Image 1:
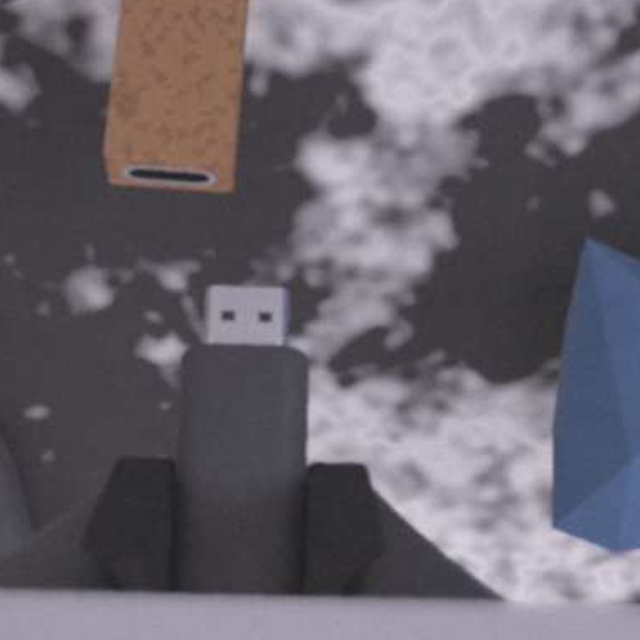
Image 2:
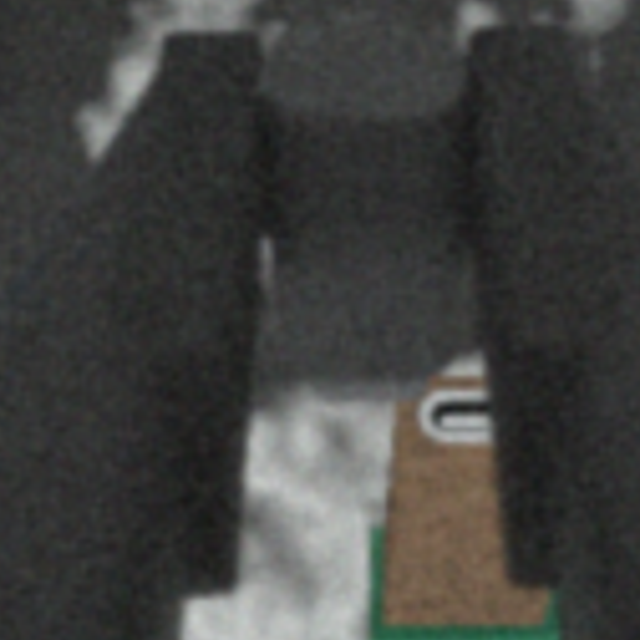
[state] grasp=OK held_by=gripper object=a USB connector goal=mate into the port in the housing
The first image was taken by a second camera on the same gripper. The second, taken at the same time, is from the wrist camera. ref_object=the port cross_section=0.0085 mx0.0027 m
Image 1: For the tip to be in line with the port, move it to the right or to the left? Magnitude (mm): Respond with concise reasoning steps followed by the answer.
Tip at (247, 289), port at (169, 175)
Gap along the axis ≈ 14.3 mm
Pushed straight in, it lands at (258, 158)
Its miss has a component of 86.9 px to the right
Scale that way ≈ 9.6 px/mm
Offset = 86.9 / 9.6 = 9.1 mm
Answer: Left, 9.1 mm
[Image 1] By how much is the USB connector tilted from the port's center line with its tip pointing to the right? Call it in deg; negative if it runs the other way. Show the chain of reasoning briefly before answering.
Tip at (247, 289)
30 mm back along its center line: (237, 588)
If it were straight, that would be at (224, 587)
The difference has a component of 13.2 px to the right
At about 10.6 px/mm, that's 13.2 / 10.6 = 1.2 mm
Its tail end leans asin(1.2 / 30) = 2° that way, so its tip points to the left
Answer: -2
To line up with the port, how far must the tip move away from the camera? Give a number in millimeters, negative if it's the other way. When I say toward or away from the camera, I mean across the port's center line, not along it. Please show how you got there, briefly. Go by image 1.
Image 1: tip at (247, 289), port at (169, 175)
Image 2: tip at (369, 387), port at (485, 416)
Let g be the gap along the axis, d the offset away from image 1's camera, and s the offset to the right in image 1
s ≈ 9.1 mm
In image 1 it looks 10.5 mm out along the axis: 0.92 g + 0.4 d - 0.01 s = 10.5
In image 2 it looks 0.7 mm out along the axis: 0.5 g + 0.86 d - 0.1 s = 0.7
Solving: g = 14.3 mm, d = -6.5 mm
Answer: +6.5
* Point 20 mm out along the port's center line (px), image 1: (151, 354)
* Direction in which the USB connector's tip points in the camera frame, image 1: [0.01, -0.95, 0.32]
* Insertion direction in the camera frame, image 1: [0.05, -0.94, 0.33]
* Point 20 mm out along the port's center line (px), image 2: (506, 267)
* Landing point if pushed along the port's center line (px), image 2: (362, 489)
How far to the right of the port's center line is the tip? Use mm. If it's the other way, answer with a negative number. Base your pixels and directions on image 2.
-8.6
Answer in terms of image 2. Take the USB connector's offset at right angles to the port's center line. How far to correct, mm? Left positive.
-8.6 mm
